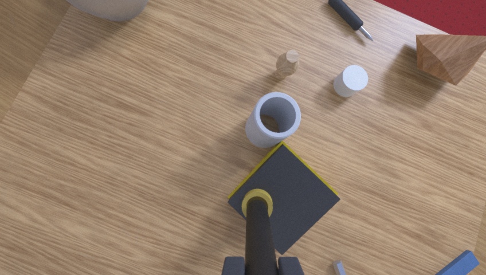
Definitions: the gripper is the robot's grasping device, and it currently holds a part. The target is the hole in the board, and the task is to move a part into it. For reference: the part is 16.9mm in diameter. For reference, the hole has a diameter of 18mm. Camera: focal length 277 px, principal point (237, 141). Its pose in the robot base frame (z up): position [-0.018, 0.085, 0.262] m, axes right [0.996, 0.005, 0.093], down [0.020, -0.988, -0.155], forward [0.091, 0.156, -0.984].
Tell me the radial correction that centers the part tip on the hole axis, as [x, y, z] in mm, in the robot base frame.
[0.0, 1.4, 0.3]

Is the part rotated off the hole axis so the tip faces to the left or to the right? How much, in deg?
left, 4°

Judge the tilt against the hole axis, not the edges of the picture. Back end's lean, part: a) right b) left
a

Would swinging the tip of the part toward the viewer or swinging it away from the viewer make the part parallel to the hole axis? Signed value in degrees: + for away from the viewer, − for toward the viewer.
+3

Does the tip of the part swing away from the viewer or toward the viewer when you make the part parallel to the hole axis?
away

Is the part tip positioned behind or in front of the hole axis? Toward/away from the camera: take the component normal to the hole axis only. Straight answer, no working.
behind

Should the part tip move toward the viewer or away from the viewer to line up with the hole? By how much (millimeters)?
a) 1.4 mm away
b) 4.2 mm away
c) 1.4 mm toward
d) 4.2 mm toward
c

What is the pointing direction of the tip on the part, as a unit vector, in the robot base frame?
[0.13, 0.28, -0.95]

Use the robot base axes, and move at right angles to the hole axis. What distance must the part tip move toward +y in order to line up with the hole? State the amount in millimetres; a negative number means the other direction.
+1.4
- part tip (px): (257, 209)
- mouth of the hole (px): (257, 207)
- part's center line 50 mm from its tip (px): (259, 238)
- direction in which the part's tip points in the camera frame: [0.04, -0.12, 0.99]
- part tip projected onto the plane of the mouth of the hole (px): (257, 208)
